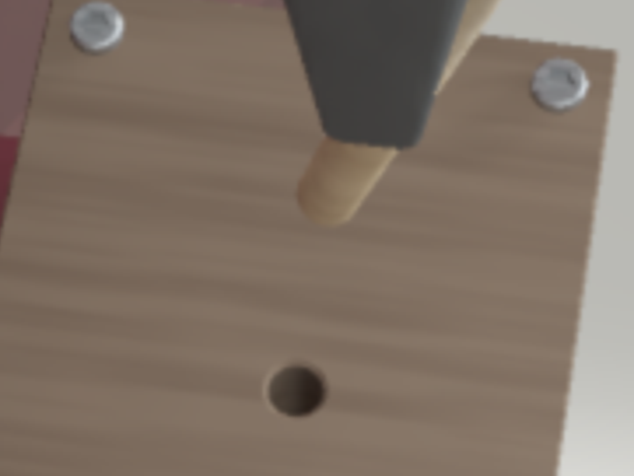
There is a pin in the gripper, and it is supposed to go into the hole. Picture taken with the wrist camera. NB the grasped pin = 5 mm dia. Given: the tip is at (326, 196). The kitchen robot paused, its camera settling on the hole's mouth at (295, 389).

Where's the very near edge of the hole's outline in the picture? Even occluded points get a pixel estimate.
(295, 414)

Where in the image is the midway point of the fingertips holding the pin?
(385, 63)

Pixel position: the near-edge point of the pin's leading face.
(326, 221)

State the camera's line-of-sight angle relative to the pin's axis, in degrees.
17.2°

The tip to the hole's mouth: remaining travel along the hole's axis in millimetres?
37.4 mm

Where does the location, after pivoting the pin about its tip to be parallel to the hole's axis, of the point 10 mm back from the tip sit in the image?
(327, 128)

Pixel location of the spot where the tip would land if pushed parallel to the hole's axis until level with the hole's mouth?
(325, 393)

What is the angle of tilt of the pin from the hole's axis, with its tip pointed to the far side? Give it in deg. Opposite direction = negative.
+15.1

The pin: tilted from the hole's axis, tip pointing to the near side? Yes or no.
No

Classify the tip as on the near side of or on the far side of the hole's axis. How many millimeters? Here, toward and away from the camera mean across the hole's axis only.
Near side, 0.5 mm

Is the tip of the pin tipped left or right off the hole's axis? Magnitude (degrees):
Left, 8.9°

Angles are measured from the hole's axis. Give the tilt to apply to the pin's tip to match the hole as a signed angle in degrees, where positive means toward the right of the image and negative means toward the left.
+8.9°
